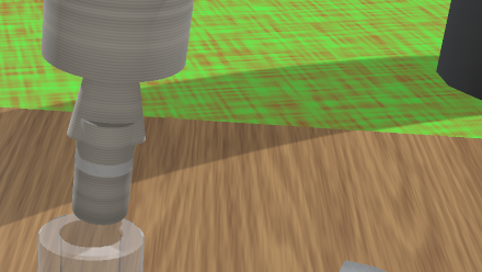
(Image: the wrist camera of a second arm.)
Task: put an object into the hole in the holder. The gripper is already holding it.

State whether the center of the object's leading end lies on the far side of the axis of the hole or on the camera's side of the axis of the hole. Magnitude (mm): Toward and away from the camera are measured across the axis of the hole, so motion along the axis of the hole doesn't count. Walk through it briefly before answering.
Tip at (99, 211), hole at (91, 233)
Gap along the axis ≈ 1.5 mm
Pushed straight in, it lands at (99, 221)
Its miss has a component of 12.2 px away from the camera
Scale that way ≈ 3.22 px/mm
Offset = 12.2 / 3.22 = 3.8 mm
Final answer: 3.8 mm to the far side
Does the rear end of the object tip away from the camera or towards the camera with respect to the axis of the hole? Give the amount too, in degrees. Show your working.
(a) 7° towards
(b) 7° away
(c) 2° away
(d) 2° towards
If it were straight, the object would be seen about 66° from end-on
It's seen about 59° from end-on
Its rear end leans 66 - 59 = 7° towards the camera, so its tip points away from the camera
Final answer: a
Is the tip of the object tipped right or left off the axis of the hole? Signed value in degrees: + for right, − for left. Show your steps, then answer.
Tip at (99, 211)
20 mm back along its center line: (111, 72)
If it were straight, that would be at (103, 66)
The difference has a component of 8.4 px right
At about 7.97 px/mm, that's 8.4 / 7.97 = 1.1 mm
Its rear end leans asin(1.1 / 20) = 3° that way, so its tip points left
Final answer: -3
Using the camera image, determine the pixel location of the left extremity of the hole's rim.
(60, 232)
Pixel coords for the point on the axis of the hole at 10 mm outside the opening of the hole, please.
(92, 162)
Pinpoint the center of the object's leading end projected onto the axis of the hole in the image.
(91, 222)
